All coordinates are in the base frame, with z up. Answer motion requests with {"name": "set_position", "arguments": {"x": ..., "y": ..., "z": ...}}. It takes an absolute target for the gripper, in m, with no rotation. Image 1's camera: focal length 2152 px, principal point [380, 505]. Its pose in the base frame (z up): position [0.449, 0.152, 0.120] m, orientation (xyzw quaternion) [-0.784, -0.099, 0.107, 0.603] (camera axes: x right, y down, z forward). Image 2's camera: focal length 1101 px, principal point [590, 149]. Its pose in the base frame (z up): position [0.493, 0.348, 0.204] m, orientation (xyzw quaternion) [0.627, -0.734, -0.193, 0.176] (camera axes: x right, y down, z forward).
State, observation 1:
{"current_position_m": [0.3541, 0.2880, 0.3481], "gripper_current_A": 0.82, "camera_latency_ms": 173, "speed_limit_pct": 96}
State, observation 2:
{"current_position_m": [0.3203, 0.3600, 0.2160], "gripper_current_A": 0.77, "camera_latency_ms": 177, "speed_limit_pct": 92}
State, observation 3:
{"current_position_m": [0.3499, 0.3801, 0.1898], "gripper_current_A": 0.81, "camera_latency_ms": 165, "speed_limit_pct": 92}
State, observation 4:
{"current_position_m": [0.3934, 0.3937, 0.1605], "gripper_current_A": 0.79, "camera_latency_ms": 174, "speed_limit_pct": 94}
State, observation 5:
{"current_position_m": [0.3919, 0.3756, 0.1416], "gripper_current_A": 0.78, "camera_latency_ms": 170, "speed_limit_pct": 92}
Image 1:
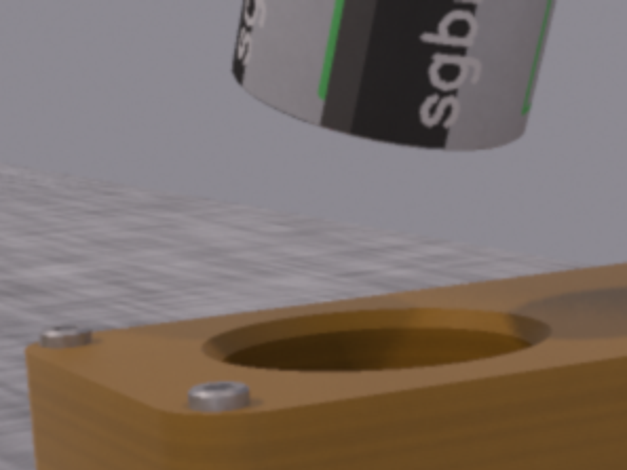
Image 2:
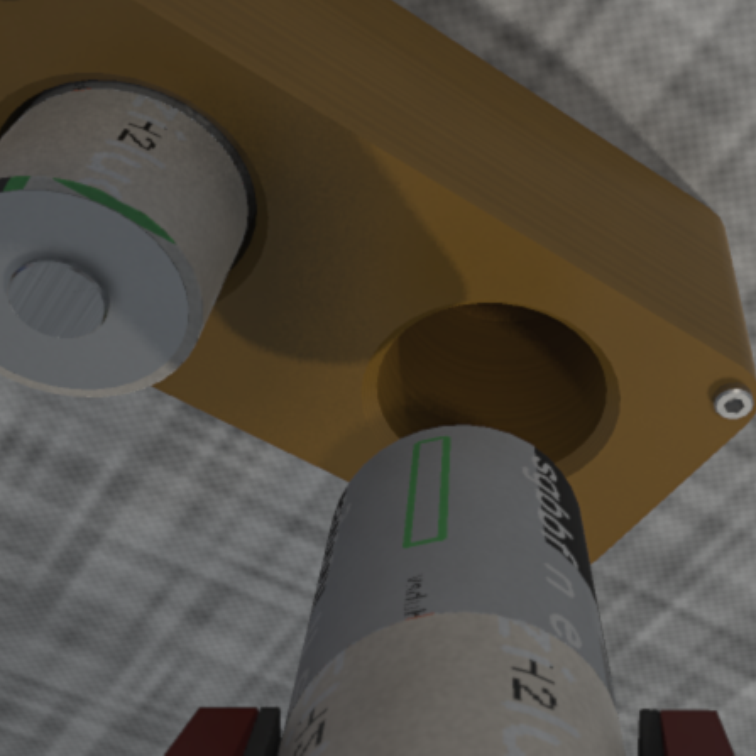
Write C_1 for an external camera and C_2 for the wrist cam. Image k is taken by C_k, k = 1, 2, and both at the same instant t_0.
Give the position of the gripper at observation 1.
[0.3541, 0.2880, 0.3481]
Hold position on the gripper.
{"name": "set_position", "arguments": {"x": 0.3919, "y": 0.3756, "z": 0.1416}}
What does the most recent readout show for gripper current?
0.78 A
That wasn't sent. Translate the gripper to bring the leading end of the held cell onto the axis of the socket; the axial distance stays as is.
{"name": "set_position", "arguments": {"x": 0.3910, "y": 0.3730, "z": 0.1416}}
